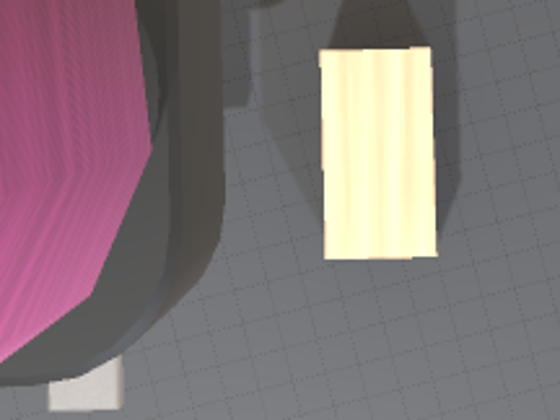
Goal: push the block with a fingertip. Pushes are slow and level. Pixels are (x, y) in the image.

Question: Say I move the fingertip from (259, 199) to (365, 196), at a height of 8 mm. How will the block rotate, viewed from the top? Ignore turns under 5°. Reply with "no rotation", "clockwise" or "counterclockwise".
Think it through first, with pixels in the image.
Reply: In the image, it goes mostly right.
The center of mass is at (379, 151).
The push's line passes below the center of mass.
Pushing right, below the center of mass, turns it counterclockwise.
Answer: counterclockwise
